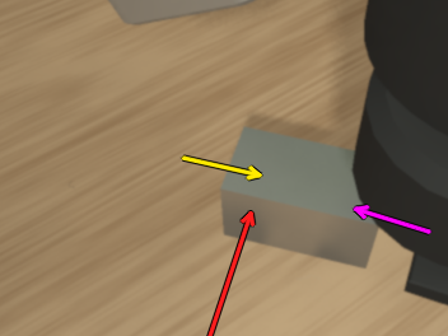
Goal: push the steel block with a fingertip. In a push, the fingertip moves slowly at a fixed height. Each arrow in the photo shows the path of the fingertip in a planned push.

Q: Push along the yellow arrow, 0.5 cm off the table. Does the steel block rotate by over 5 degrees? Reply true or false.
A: true
